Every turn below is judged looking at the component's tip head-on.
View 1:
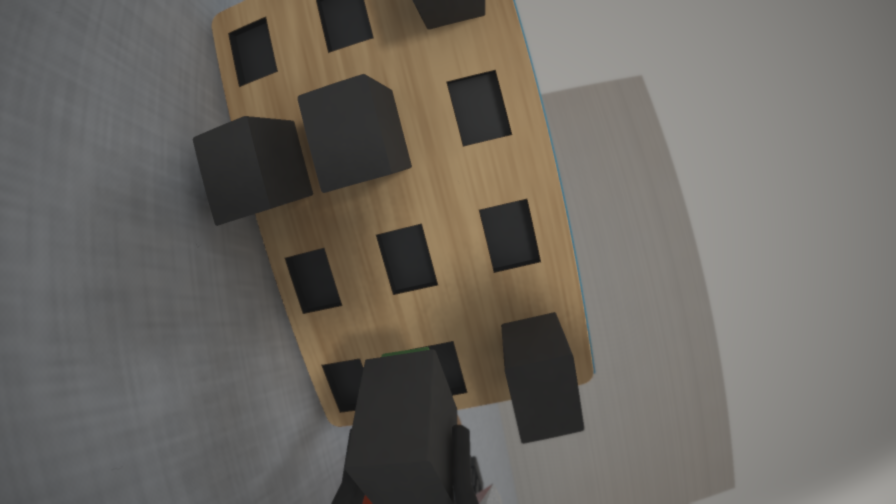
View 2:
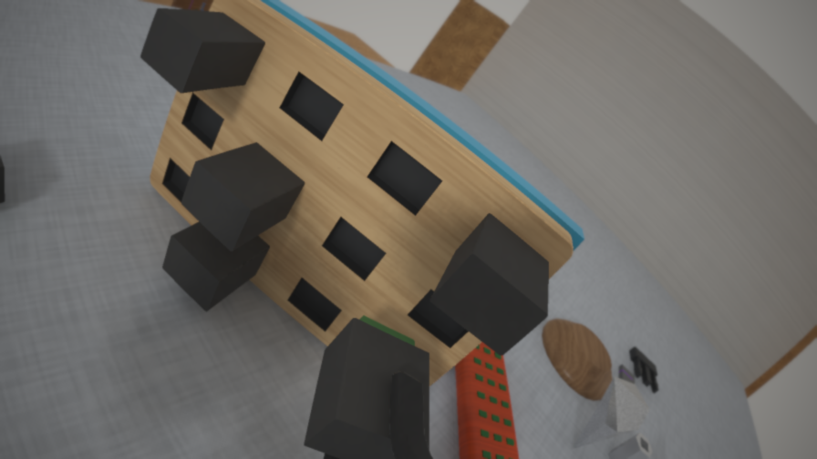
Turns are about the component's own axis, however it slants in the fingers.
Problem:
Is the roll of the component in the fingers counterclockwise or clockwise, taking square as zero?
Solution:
Clockwise
